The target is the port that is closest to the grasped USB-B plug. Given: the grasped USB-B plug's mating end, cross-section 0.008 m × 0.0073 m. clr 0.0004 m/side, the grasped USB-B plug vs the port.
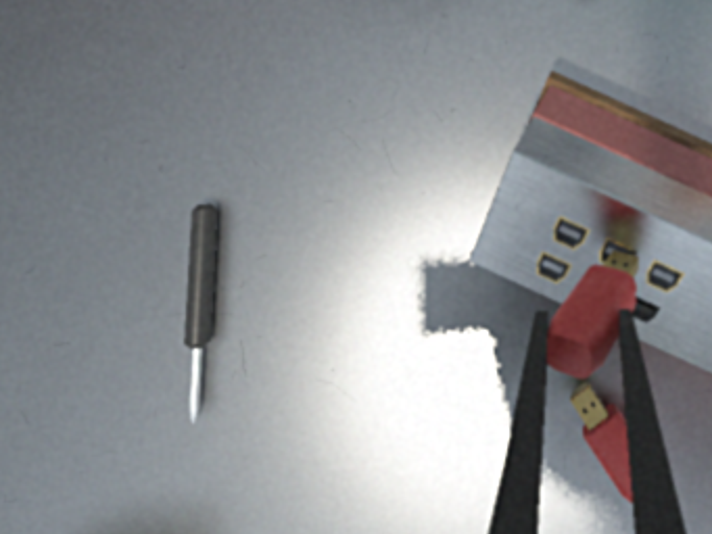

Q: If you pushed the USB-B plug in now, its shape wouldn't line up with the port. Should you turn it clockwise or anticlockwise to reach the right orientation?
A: Turn it clockwise.
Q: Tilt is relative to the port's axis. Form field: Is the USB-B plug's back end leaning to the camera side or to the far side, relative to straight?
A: The back end leans 4° to the camera side.
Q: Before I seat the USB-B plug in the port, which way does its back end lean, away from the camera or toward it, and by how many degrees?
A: Toward the camera, by 4 degrees.
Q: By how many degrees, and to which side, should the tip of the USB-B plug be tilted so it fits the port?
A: 13° to the left
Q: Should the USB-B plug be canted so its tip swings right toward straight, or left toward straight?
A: Left
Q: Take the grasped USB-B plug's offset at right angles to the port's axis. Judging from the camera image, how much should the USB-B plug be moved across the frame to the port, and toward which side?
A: 3 mm toward the left
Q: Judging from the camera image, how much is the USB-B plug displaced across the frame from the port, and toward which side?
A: 3 mm toward the right
